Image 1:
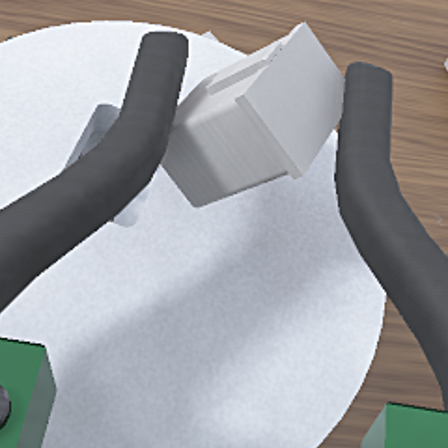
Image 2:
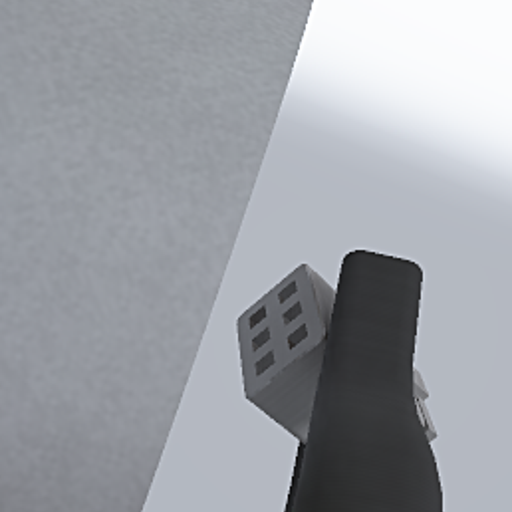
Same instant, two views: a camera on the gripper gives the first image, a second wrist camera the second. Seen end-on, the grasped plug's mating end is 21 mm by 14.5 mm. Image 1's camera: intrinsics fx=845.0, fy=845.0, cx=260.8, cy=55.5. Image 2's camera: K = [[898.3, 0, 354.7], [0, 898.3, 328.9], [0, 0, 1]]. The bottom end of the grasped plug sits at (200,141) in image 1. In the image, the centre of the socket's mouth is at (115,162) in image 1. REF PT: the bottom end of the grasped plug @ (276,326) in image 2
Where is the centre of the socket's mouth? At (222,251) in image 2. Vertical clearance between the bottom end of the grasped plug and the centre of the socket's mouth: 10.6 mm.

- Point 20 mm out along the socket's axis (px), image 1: (131,100)
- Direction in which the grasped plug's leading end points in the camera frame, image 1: [-0.70, 0.36, 0.62]
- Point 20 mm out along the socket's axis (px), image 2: (368,303)
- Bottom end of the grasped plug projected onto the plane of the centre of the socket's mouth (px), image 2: (204,301)
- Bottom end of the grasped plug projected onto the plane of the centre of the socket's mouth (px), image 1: (188,171)
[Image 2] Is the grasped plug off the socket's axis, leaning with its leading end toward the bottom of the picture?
No
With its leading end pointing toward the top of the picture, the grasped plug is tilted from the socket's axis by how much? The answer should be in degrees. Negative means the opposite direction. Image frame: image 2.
20
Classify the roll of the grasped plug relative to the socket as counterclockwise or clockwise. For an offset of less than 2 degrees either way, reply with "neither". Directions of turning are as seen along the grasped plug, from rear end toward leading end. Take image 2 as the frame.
Clockwise
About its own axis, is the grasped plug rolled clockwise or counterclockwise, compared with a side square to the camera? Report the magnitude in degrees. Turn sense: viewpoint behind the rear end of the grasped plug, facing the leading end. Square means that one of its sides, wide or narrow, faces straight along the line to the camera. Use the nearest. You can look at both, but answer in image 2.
19 degrees counterclockwise
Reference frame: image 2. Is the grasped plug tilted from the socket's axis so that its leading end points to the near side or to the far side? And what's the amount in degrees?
22 degrees to the near side
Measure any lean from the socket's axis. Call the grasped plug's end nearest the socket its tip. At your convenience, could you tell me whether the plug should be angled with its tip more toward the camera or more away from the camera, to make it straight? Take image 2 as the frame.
Away
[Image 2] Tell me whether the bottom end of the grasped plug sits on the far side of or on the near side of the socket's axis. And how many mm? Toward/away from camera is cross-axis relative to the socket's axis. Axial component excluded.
11.0 mm to the far side
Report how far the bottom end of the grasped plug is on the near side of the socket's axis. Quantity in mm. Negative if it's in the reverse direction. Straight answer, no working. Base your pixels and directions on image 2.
-11.0
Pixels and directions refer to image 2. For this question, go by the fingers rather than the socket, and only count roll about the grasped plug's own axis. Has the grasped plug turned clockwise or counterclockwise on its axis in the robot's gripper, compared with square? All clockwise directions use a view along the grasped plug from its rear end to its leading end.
Clockwise
